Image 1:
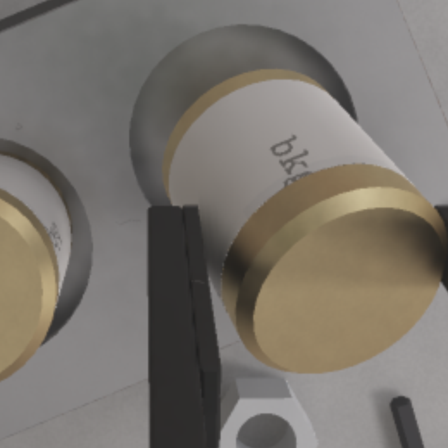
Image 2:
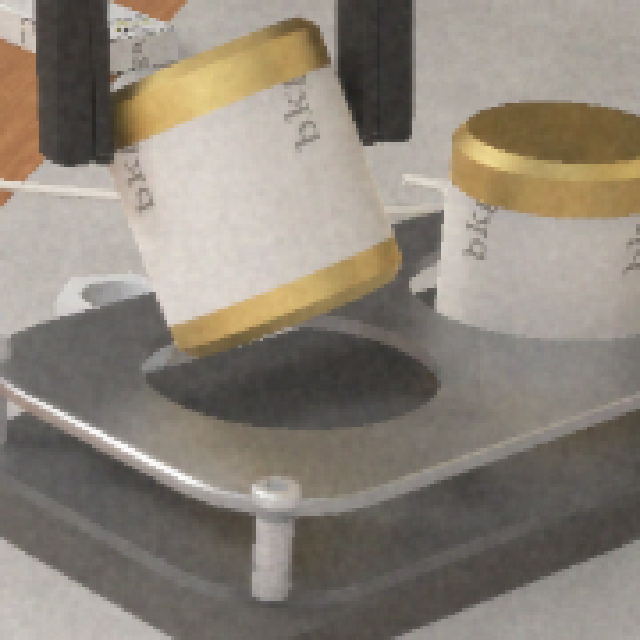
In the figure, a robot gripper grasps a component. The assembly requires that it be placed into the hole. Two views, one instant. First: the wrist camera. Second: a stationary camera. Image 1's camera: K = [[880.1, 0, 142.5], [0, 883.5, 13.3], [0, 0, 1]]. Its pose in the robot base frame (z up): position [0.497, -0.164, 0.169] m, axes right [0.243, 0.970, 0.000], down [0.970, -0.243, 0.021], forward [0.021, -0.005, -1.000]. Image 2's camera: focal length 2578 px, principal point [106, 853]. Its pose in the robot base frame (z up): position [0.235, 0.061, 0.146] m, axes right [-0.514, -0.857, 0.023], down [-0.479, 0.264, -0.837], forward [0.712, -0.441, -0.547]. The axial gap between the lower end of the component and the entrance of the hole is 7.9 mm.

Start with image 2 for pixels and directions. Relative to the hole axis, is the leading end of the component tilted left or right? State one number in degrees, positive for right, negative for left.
+24

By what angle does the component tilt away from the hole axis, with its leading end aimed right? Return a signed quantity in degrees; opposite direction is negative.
+24

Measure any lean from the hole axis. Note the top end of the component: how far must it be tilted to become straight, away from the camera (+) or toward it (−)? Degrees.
-17°

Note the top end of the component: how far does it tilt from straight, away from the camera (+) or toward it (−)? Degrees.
17°
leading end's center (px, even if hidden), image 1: [248, 147]
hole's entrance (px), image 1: [244, 139]
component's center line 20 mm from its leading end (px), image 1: [295, 213]
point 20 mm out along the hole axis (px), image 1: [257, 158]
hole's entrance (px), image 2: [290, 368]
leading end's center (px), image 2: [294, 317]
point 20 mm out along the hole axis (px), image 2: [299, 238]
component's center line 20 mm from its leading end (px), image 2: [245, 187]
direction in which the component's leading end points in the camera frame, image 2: [0.37, 0.90, 0.22]
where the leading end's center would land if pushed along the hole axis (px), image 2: [290, 367]
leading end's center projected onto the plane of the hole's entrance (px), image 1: [244, 140]
